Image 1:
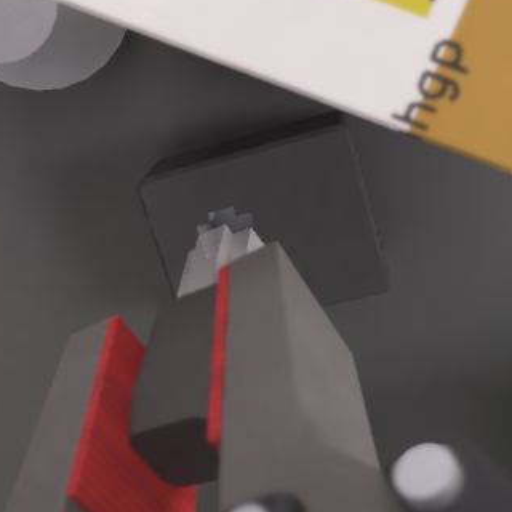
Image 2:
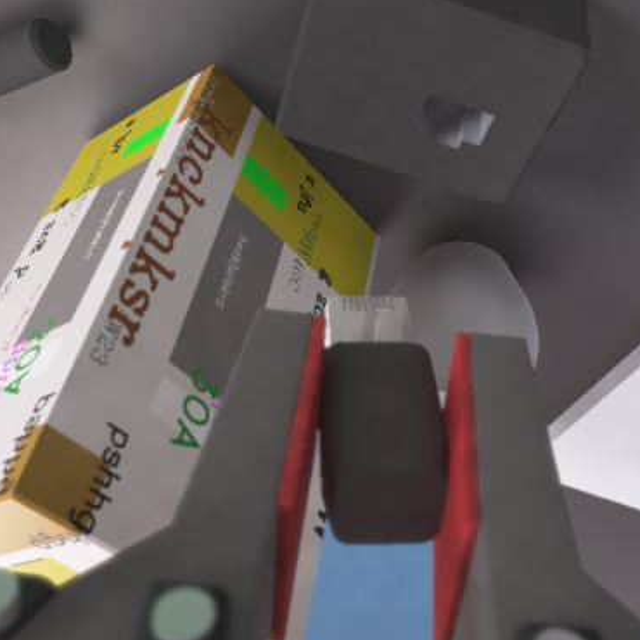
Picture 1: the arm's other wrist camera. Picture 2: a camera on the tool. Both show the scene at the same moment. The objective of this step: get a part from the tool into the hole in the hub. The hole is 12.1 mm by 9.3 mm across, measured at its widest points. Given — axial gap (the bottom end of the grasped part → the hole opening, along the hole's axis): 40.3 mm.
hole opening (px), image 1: (228, 235)
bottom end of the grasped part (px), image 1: (230, 253)
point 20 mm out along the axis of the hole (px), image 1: (216, 268)
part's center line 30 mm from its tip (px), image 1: (198, 404)
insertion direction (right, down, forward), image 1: [0.14, -0.28, 0.95]
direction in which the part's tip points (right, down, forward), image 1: [0.16, -0.59, 0.79]
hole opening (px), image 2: (454, 120)
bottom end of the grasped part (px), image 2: (364, 313)
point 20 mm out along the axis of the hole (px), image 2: (444, 198)
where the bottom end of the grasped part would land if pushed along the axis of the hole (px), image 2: (398, 141)
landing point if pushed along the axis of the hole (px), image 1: (252, 188)
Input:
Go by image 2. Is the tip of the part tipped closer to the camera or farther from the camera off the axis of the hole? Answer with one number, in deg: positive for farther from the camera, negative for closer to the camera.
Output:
17.4
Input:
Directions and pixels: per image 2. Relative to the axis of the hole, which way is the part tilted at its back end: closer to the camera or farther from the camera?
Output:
closer
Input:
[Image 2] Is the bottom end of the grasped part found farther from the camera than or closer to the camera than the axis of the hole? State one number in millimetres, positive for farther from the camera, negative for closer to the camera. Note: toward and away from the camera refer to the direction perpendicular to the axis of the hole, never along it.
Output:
6.6
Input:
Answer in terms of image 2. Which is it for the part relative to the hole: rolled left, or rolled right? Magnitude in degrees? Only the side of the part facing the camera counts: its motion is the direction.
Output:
left, 12.4 deg
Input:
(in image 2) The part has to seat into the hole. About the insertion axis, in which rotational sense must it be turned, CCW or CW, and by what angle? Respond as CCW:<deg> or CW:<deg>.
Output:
CW:12.4
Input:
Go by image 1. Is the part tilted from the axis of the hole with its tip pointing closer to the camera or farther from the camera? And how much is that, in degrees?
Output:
closer, 20.1 deg
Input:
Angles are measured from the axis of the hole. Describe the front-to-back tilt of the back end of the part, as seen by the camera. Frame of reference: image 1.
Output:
Leaning away from the camera
